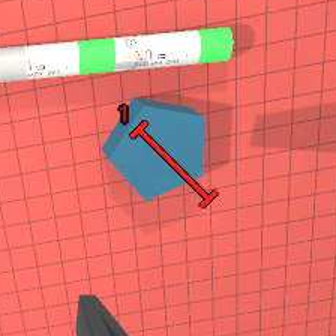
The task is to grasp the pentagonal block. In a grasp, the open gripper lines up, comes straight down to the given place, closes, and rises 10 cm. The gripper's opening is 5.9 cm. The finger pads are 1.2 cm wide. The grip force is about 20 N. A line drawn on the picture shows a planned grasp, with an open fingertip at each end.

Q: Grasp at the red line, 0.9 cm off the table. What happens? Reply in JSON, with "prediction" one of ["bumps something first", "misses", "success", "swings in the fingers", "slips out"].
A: {"prediction": "bumps something first"}
